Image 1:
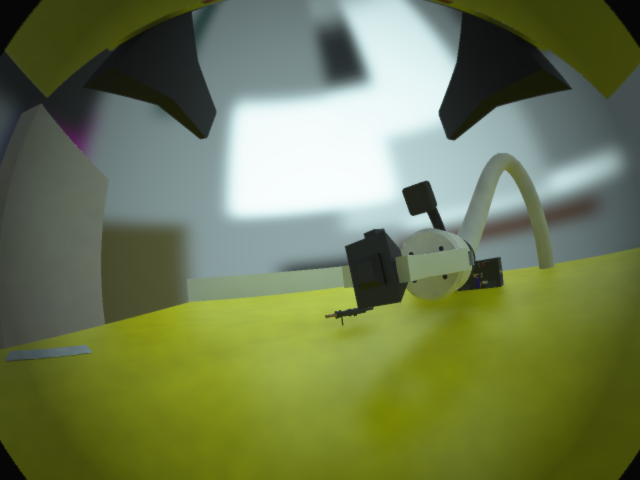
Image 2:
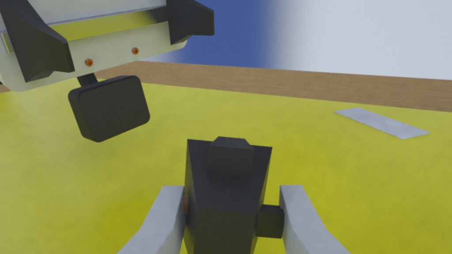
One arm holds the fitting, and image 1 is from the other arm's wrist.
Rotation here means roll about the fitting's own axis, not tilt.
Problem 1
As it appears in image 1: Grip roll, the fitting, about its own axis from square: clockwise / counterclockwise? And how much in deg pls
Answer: Counterclockwise, 6°
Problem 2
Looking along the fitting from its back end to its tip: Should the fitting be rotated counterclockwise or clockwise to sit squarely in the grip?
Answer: Counterclockwise
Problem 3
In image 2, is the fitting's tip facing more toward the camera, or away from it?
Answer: Away
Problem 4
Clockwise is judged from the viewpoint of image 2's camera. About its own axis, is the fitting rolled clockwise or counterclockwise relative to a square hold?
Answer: Clockwise
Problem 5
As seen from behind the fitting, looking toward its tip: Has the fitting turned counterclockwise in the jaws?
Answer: No
